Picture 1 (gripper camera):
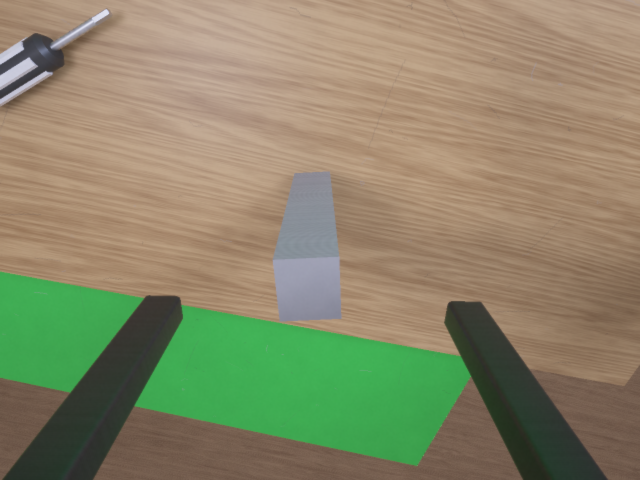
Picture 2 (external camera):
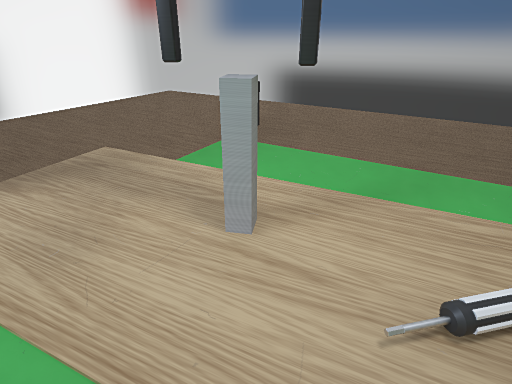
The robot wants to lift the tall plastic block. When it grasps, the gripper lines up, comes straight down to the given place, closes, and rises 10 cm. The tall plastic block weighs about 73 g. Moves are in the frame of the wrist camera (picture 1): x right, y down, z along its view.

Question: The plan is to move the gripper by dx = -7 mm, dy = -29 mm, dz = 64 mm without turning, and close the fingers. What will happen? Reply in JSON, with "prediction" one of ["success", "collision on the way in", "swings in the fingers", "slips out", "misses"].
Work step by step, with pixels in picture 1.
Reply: Open fingertips: (214, 228) and (391, 232)
Their height above the table: 68 mm
Way in: clear.
The fingers overlap it by 62 mm from their tips.
Width at the pads: 25 mm
Once gripped, the pads press on it head-on.
Weight: about 73 g
Center of mass: (311, 226), 1 mm horizontally from the middle of where it's gripped
The pads can hold that.
Answer: {"prediction": "success"}
